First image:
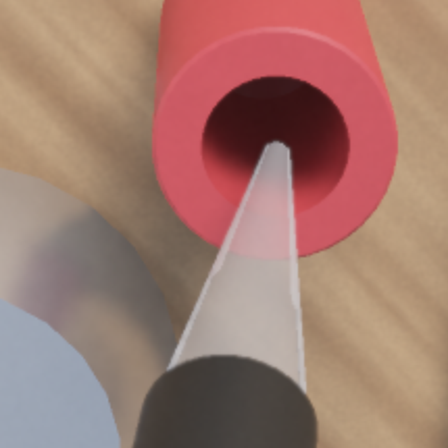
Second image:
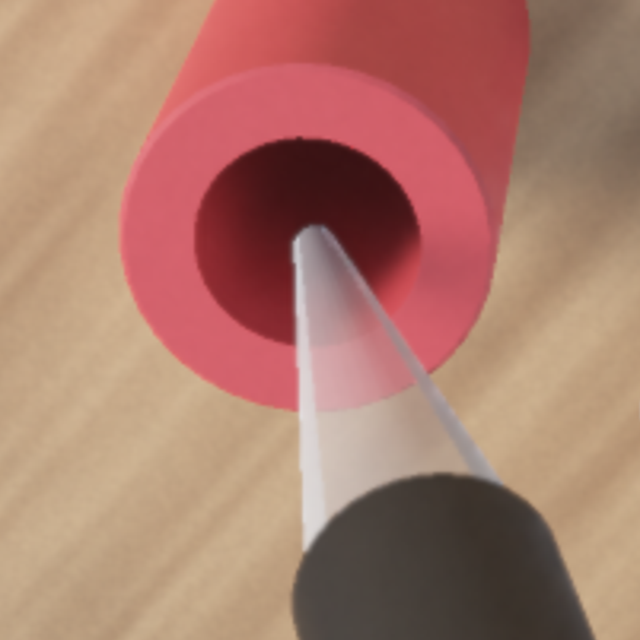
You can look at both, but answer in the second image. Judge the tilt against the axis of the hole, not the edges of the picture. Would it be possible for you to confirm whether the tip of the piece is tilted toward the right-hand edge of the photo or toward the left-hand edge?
It is tilted toward the left-hand edge.
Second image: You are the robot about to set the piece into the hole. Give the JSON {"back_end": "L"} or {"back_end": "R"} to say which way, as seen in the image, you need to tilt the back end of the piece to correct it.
{"back_end": "L"}
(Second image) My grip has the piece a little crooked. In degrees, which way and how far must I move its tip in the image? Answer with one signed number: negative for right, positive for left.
-14.7°
